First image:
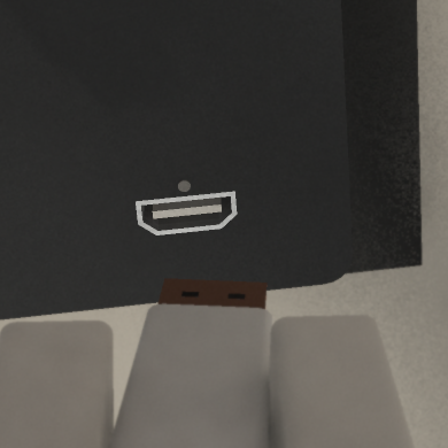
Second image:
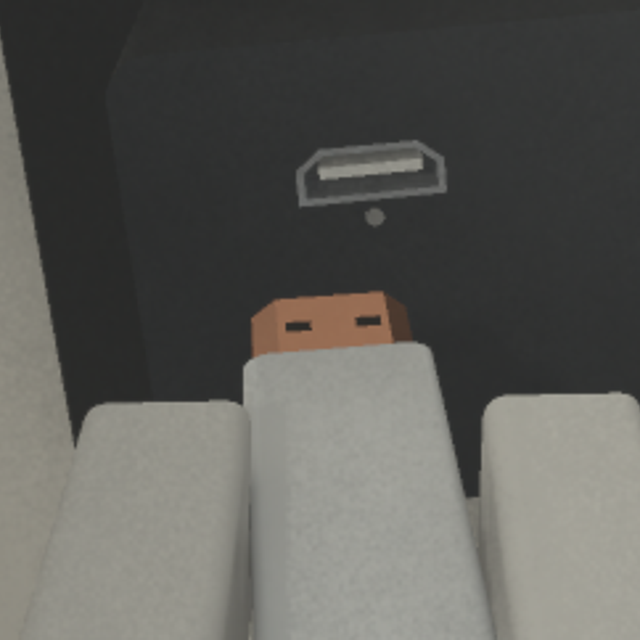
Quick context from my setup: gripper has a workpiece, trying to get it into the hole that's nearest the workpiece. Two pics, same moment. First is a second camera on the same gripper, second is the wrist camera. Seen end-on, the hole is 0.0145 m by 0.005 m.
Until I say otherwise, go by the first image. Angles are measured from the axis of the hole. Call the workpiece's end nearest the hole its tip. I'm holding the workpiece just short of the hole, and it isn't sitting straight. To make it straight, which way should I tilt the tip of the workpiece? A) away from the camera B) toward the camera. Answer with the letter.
B
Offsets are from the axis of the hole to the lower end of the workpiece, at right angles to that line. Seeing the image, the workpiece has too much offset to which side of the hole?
The right
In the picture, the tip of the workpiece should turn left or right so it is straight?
left
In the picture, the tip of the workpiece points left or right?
right
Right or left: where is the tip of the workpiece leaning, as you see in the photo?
right
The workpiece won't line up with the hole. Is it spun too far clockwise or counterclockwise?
It's spun 6° too far clockwise.
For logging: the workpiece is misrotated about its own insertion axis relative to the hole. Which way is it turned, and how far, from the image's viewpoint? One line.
clockwise 6 degrees
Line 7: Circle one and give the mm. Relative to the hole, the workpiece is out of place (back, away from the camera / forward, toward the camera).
Forward, toward the camera, 1.6 mm
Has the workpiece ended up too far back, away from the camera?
No
